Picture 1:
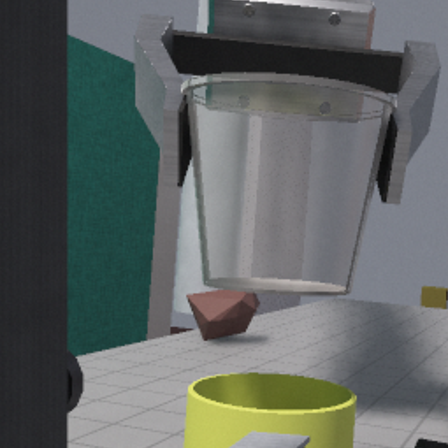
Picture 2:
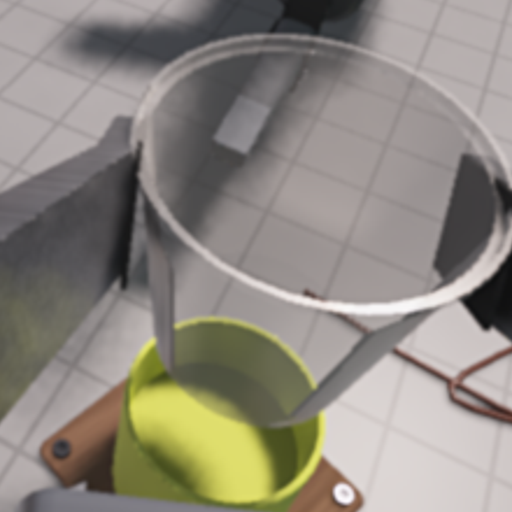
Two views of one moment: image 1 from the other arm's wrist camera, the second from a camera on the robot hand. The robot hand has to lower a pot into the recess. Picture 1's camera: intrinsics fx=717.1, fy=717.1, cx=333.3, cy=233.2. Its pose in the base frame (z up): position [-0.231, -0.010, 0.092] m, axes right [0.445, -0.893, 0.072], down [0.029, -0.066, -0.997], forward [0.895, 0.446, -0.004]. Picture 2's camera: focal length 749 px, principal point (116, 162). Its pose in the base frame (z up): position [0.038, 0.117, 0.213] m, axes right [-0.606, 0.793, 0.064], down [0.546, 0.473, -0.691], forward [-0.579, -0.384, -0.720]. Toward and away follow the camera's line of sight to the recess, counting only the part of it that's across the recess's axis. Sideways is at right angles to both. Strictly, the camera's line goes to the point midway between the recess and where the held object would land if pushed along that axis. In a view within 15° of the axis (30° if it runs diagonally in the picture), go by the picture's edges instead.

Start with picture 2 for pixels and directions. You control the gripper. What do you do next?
Move the pot 2.1 mm nearer to the camera. Then slide it straight in.
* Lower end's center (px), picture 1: (277, 287)
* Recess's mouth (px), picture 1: (273, 390)
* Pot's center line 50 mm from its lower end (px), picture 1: (289, 114)
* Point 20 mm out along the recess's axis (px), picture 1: (278, 321)
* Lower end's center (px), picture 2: (252, 330)
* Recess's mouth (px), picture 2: (224, 403)
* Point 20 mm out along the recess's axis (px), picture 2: (240, 362)
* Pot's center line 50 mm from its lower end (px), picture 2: (312, 171)
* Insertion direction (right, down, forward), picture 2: [-0.06, 0.69, 0.72]
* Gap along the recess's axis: 30.1 mm
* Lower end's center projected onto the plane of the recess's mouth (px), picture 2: (228, 396)
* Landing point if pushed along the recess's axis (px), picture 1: (270, 391)
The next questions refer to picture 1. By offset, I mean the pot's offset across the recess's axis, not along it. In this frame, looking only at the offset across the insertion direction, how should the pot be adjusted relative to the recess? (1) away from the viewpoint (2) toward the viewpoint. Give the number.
1
